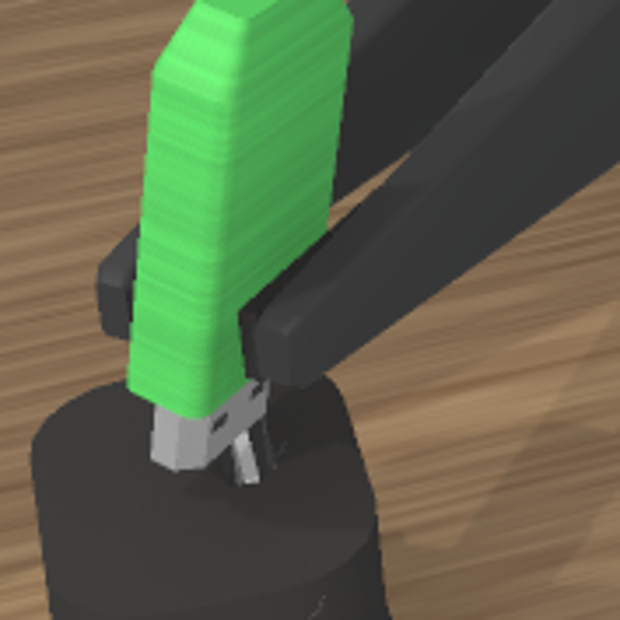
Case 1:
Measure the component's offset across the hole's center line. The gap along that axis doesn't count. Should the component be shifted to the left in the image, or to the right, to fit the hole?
It should be shifted to the right.
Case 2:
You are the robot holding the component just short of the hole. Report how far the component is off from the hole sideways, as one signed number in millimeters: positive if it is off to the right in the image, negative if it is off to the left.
-2.4 mm
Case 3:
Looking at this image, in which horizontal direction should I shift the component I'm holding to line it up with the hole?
To the right.
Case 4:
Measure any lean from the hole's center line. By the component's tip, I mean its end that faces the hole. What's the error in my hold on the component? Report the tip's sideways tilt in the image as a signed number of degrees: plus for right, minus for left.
-10°
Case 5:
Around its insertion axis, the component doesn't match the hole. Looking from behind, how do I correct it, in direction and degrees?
Counter-clockwise by 43°
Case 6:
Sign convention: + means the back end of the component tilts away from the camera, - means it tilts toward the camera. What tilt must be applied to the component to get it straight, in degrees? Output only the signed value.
+5
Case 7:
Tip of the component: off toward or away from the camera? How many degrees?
Away, 5°
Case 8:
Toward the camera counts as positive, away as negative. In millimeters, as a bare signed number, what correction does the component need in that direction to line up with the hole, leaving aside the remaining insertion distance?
-2.5
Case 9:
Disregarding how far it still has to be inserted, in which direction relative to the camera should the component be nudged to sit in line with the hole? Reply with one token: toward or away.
away
